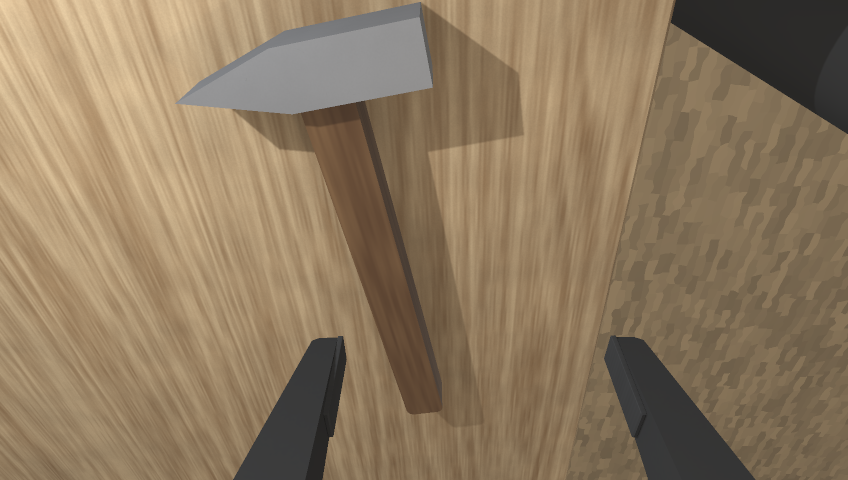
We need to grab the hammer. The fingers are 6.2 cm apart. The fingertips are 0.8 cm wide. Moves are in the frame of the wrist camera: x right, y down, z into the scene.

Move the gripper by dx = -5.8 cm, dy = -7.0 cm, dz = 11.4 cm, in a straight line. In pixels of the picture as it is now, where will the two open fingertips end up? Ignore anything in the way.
[258, 143] and [391, 141]

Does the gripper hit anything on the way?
No

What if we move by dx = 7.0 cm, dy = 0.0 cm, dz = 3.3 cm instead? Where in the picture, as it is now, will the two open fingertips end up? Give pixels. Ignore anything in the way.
[592, 324] and [799, 323]

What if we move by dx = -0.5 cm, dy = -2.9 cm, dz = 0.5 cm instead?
[329, 226] and [581, 224]
